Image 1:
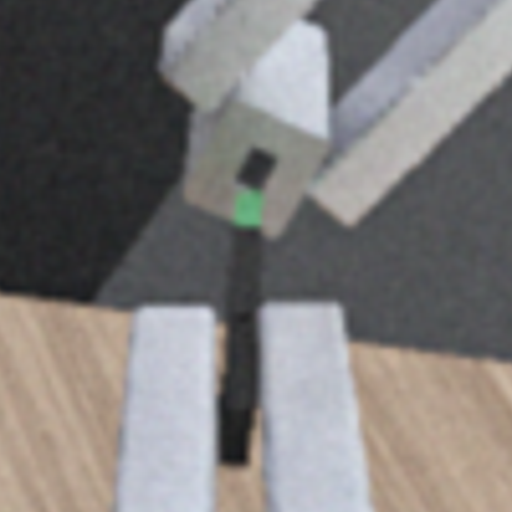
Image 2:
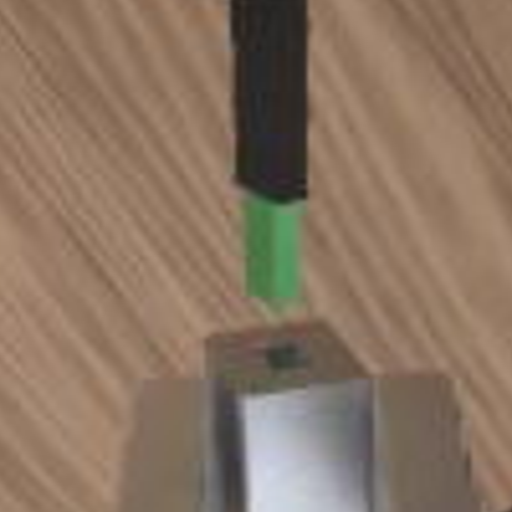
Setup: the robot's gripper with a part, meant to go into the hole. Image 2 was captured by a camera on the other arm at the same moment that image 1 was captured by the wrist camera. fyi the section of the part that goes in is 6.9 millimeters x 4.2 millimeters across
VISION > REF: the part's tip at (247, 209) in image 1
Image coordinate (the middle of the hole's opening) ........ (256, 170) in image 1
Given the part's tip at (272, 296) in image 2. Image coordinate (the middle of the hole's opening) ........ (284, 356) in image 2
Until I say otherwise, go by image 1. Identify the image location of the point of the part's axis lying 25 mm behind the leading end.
(243, 286)

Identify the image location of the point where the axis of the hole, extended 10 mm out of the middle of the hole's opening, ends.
(254, 200)

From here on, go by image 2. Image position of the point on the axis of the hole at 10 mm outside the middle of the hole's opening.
(281, 287)

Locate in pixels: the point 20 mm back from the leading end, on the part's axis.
(270, 153)

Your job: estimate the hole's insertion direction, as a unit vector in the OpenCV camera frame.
[0.03, 0.87, 0.49]

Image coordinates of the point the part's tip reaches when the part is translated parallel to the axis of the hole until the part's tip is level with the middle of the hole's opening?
(274, 346)

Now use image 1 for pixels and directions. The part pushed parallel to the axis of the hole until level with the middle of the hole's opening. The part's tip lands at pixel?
(248, 187)

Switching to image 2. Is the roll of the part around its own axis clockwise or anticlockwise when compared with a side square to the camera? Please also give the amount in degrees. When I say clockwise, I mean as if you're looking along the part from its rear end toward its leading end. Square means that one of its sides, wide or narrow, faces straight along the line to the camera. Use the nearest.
Can't tell exactly from this view: probably between 25° anticlockwise and 72° anticlockwise. A closer look or another angle would help.

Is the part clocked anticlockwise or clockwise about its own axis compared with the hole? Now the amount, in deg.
Can't tell exactly from this view: somewhere between 8° clockwise and 24° anticlockwise. I'd look again from closer, or from another side.

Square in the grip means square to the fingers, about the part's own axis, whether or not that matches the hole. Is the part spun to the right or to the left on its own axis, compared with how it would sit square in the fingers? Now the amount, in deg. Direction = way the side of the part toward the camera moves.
Hard to tell from this view: somewhere between 26° left and 6° right. I'd look again from closer, or from another side.

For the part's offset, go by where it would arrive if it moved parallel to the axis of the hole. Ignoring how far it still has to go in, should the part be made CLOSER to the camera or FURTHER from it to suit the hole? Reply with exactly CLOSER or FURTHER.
CLOSER
